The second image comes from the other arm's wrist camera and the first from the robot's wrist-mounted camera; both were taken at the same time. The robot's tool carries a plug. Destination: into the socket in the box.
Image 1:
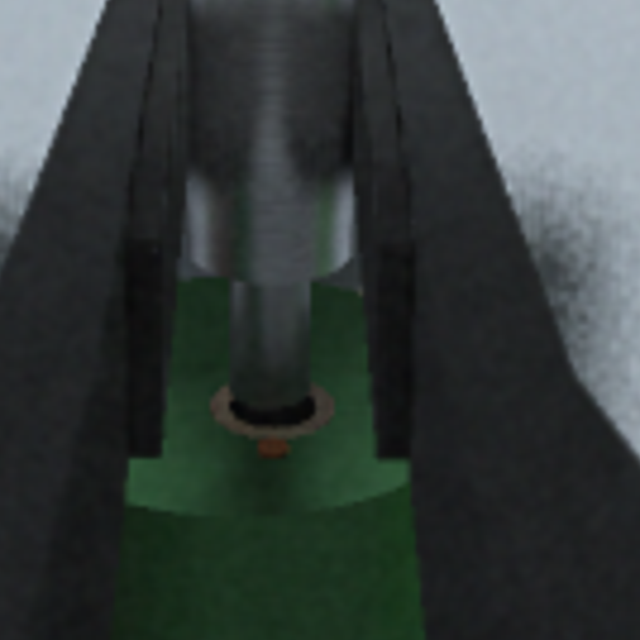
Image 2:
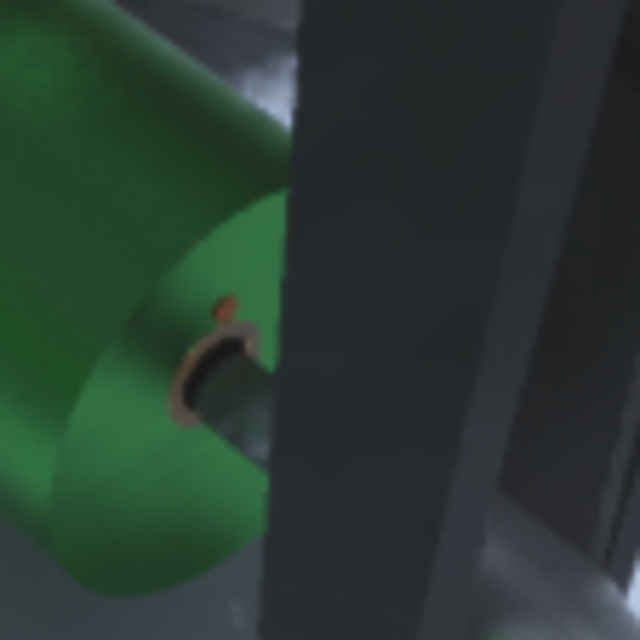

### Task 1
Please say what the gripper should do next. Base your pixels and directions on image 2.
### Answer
Shift the plug 0.8 mm to the near side. Then slide it straight in.
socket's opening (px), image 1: (272, 406)
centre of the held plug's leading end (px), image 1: (269, 398)
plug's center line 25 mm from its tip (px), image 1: (271, 48)
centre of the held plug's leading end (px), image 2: (217, 382)
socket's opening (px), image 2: (214, 373)
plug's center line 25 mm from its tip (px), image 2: (489, 594)
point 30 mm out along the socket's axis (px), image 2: (546, 631)
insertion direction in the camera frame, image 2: [-0.63, -0.55, 0.54]
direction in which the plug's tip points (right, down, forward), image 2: [-0.63, -0.55, 0.54]
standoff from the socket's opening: 0.1 mm
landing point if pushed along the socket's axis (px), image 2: (215, 381)
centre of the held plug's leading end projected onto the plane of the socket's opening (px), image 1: (269, 400)
